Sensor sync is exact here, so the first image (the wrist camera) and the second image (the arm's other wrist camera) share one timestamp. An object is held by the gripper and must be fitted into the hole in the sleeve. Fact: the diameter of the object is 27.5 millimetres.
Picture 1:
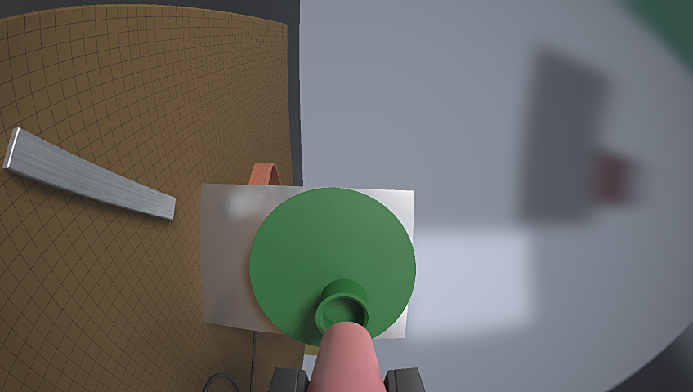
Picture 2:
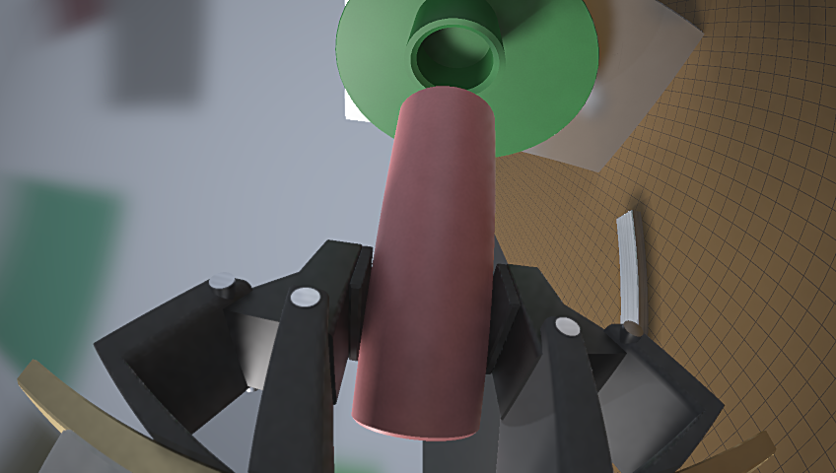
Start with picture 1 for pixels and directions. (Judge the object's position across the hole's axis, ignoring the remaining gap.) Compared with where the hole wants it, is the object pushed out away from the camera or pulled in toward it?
Pushed out
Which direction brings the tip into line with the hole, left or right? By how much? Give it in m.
Left, 0.001 m
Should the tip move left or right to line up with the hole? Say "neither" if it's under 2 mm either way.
neither
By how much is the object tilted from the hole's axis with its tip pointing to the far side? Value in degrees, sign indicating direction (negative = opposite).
+9
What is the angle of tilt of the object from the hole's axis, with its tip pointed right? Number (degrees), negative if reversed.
0
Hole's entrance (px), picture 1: [343, 318]
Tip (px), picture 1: [346, 344]
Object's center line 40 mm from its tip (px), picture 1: [346, 378]
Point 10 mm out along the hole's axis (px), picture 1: [343, 325]
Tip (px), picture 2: [446, 120]
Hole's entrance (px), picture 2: [454, 63]
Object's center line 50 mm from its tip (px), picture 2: [429, 296]
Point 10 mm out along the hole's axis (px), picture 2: [454, 77]
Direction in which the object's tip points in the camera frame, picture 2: [0.11, -0.93, 0.34]
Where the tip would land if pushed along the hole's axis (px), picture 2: [451, 61]
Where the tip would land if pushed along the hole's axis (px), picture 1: [346, 319]
